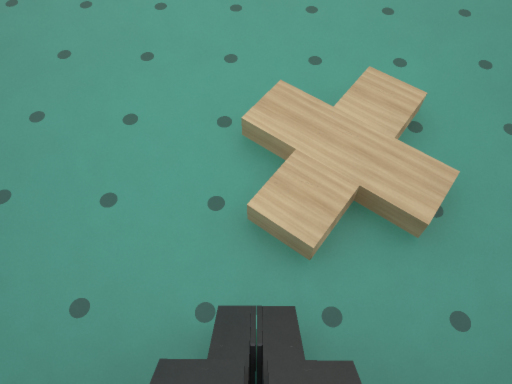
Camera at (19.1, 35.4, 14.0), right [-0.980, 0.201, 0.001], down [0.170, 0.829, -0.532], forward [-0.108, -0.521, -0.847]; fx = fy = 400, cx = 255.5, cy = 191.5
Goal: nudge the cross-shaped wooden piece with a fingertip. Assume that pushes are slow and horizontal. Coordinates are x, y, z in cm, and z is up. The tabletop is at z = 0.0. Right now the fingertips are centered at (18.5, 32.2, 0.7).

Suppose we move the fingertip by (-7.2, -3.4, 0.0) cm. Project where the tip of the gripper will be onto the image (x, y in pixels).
(419, 199)

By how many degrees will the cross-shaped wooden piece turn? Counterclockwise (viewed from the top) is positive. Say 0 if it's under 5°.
31
